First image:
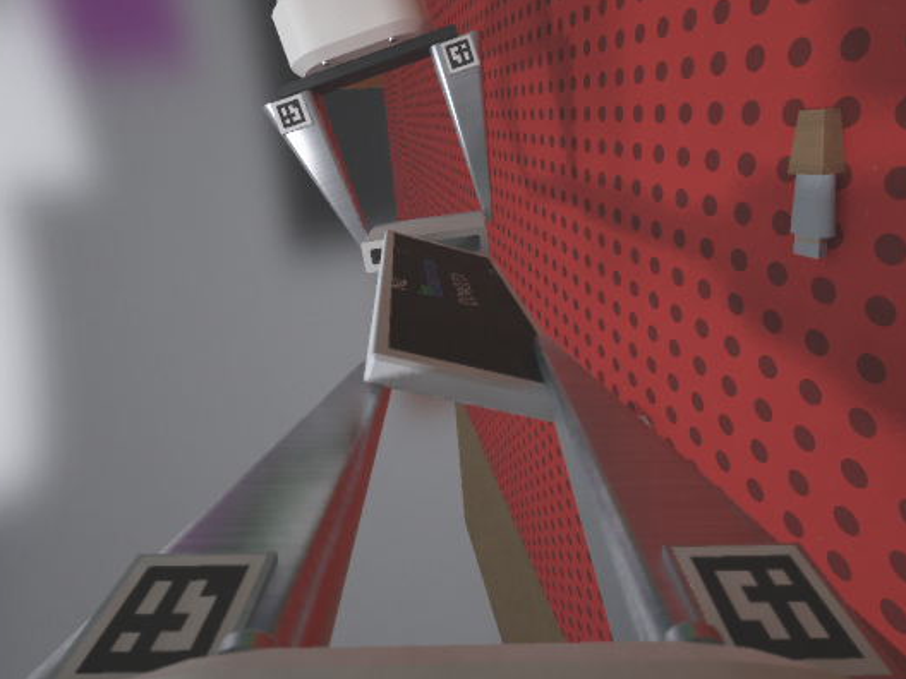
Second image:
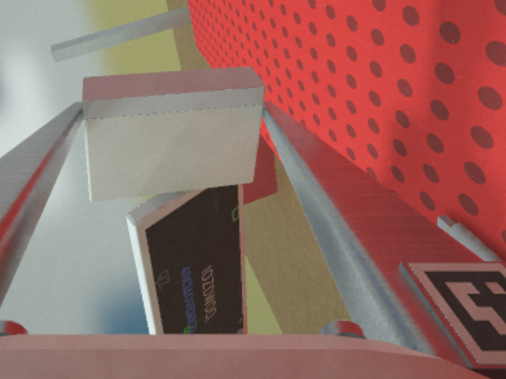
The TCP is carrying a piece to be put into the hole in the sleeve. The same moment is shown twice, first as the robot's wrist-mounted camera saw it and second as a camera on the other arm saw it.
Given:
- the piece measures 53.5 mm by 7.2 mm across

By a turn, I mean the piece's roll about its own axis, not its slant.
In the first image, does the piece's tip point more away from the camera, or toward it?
Away

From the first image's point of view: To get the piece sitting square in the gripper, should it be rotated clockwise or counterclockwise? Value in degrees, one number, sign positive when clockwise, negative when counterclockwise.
-18

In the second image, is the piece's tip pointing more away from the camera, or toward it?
Toward

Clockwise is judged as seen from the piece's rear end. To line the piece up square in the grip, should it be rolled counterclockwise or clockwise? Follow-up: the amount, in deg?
18° counterclockwise

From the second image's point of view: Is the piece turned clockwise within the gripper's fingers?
No
